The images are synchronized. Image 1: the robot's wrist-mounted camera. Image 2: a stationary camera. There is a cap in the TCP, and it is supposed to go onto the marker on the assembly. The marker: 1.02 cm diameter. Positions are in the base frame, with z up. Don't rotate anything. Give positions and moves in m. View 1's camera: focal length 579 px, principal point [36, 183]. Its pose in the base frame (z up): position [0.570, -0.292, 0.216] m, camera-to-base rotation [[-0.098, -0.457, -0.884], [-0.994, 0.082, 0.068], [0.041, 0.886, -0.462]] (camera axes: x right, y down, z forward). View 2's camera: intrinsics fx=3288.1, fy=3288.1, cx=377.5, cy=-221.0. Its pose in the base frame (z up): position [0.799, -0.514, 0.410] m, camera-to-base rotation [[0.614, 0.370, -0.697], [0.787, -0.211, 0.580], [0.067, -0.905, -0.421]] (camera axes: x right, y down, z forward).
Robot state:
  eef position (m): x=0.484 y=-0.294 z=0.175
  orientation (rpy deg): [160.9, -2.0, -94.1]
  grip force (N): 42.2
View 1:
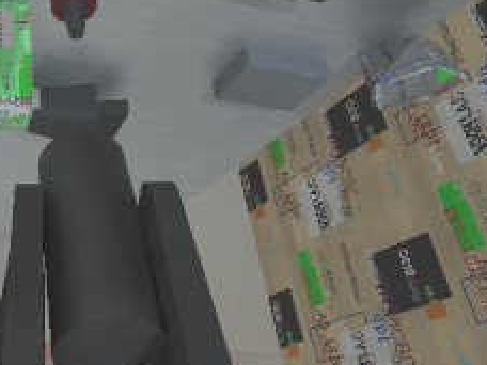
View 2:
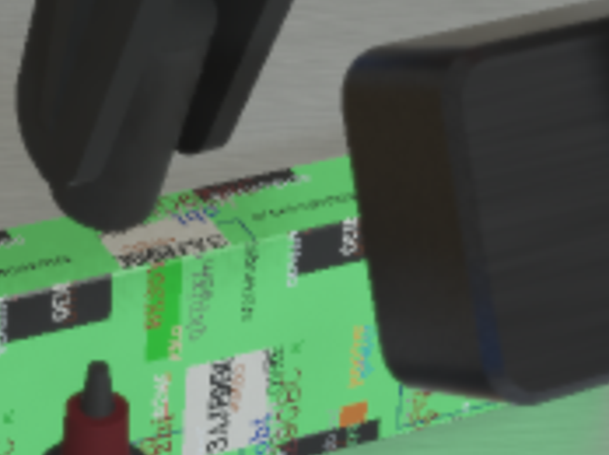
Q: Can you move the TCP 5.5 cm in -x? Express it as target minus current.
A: x=-0.055 y=0.000 z=0.000
